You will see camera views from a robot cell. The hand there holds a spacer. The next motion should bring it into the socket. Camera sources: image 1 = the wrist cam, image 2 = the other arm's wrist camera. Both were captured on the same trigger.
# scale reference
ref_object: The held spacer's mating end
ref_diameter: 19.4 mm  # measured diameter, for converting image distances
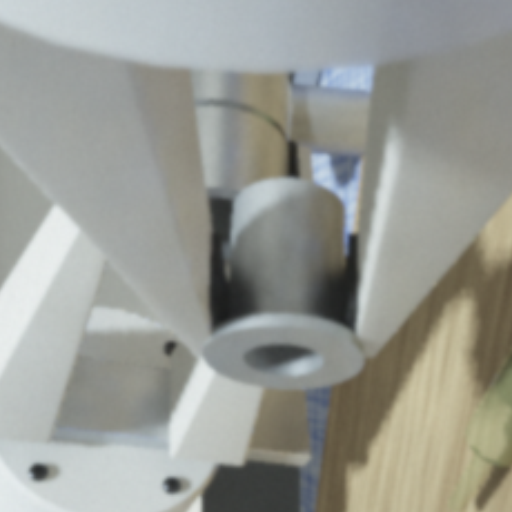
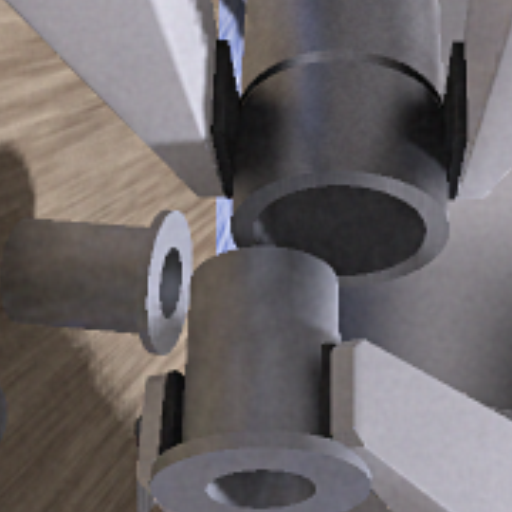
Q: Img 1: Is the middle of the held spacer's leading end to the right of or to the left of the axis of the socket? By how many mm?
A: 13.4 mm right

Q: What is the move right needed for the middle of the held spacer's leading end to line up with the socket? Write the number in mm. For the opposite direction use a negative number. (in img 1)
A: -13.4

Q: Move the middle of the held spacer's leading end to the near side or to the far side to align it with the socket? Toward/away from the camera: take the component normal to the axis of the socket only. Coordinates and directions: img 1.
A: Far side

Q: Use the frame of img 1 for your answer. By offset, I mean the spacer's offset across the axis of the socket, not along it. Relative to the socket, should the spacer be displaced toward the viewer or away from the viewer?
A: Away from the viewer

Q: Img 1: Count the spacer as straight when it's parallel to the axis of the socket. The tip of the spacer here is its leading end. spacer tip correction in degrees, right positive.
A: -2

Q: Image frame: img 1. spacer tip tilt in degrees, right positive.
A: 2
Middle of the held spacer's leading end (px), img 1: (289, 210)
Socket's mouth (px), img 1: (213, 229)
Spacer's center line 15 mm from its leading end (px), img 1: (286, 288)
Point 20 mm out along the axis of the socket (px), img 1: (209, 330)
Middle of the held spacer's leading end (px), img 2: (264, 285)
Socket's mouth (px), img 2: (340, 233)
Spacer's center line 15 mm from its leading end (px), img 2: (262, 389)
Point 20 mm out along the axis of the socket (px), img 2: (338, 381)
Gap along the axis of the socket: 0.7 mm
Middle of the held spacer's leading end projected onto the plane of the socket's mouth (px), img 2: (264, 280)
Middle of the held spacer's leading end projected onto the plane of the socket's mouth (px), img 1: (289, 207)

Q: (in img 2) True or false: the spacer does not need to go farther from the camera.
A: True

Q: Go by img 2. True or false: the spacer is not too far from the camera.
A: False
